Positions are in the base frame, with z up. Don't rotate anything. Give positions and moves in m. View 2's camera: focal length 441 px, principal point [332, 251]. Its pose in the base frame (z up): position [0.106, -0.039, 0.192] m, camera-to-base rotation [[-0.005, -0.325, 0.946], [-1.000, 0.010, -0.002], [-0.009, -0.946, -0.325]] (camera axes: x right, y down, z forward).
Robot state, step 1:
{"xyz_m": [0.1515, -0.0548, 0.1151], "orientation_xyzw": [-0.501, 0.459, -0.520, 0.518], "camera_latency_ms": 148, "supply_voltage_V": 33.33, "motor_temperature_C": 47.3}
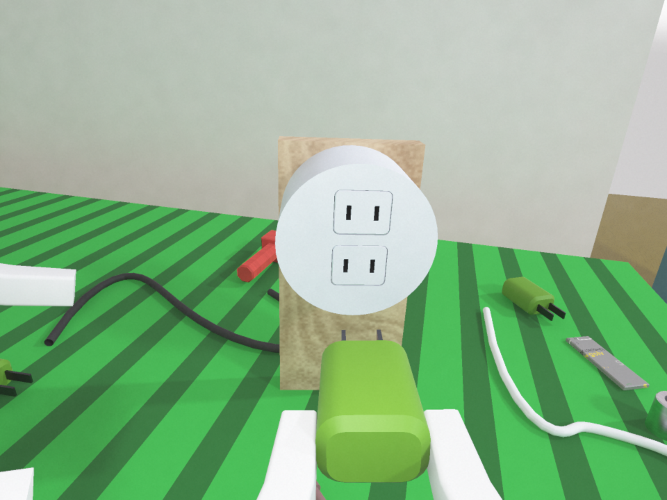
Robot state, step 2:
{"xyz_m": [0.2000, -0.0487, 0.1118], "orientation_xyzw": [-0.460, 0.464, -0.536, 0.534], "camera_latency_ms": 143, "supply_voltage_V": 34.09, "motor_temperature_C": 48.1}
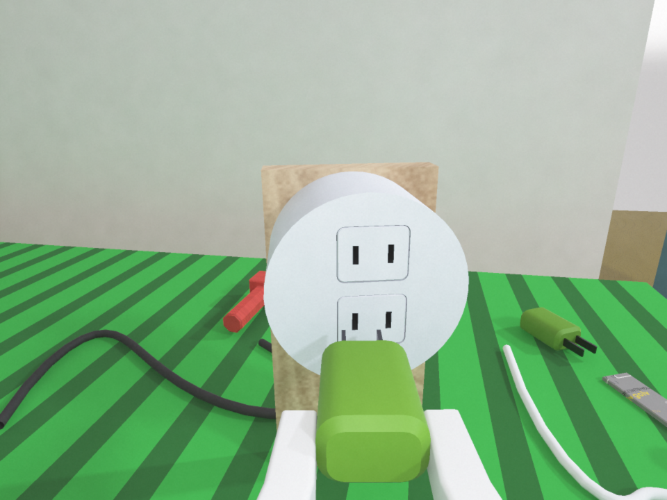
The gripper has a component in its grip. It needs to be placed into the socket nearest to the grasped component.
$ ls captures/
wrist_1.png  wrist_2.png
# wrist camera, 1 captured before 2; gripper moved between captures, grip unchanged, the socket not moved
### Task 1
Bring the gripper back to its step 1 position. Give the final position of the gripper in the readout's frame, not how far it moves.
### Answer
[0.1515, -0.0548, 0.1151]

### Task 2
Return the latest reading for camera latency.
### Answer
143 ms
